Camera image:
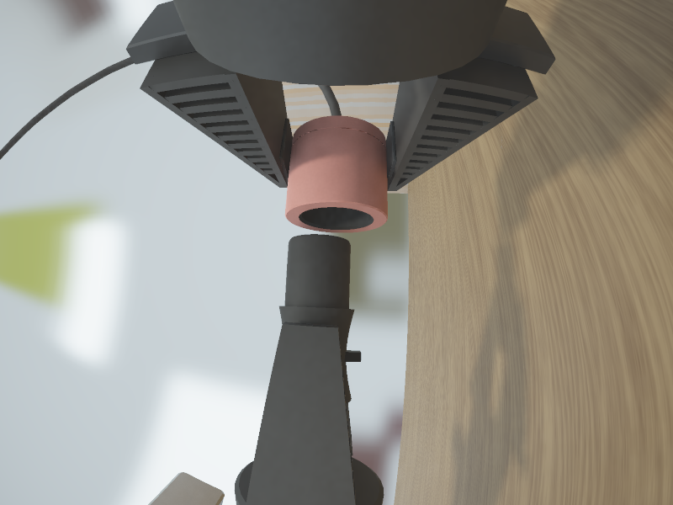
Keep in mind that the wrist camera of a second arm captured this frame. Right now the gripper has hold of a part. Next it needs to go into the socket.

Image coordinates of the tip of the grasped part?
[319, 241]
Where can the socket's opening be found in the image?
[336, 219]
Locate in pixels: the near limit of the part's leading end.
[319, 234]
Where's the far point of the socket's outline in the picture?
[335, 229]
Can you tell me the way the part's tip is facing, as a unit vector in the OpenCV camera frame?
[0.03, -0.98, 0.21]
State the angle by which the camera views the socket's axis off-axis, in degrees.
73
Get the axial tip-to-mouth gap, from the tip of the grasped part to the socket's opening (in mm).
5.2
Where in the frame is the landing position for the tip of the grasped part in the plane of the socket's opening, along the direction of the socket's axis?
[320, 227]
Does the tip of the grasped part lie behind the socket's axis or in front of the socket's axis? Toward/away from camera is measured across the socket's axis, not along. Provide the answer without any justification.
behind
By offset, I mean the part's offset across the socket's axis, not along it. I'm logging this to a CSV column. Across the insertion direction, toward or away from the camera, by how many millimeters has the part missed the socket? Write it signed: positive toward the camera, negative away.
-10.8
